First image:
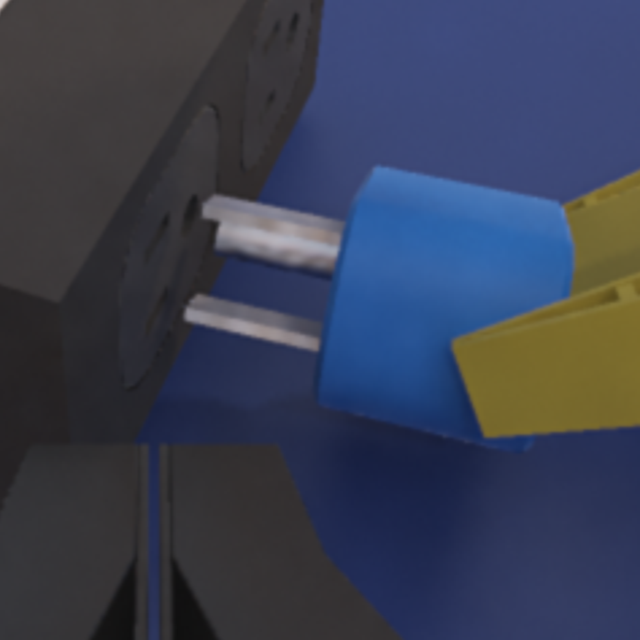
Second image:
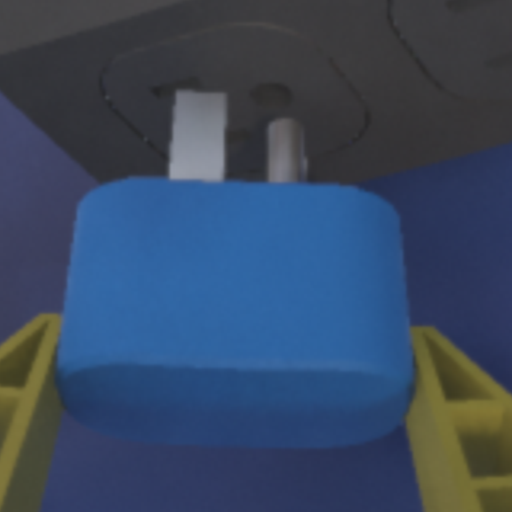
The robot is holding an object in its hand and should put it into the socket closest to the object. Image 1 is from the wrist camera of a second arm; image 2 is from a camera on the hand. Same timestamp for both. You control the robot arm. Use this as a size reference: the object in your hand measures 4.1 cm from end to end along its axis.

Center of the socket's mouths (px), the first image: (172, 247)
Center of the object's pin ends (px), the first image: (205, 246)
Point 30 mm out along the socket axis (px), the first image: (411, 316)
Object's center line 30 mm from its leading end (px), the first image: (450, 300)
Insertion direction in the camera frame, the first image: [-0.93, -0.26, 0.28]
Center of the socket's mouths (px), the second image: (234, 105)
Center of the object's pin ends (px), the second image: (240, 125)
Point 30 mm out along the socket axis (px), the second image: (208, 302)
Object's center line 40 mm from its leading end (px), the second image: (234, 402)
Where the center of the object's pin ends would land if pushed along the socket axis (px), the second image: (243, 102)
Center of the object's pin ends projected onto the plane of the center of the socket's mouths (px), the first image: (177, 238)
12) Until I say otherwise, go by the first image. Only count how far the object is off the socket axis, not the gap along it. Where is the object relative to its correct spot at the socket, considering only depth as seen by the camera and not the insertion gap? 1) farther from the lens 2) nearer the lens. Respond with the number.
1
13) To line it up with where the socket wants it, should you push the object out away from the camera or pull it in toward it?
Pull in
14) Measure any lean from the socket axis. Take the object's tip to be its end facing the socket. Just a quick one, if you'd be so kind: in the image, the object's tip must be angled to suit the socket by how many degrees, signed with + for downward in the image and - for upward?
-4°
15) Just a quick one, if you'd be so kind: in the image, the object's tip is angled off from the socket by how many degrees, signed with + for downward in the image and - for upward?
+4°
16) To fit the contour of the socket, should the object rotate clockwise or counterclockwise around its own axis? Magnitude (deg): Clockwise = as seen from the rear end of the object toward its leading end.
Counterclockwise, 31 degrees
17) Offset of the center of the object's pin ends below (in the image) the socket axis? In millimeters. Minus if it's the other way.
-1
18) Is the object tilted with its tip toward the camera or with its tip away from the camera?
It's tilted 3° with its tip toward the camera.
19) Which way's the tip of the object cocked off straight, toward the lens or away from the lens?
Toward
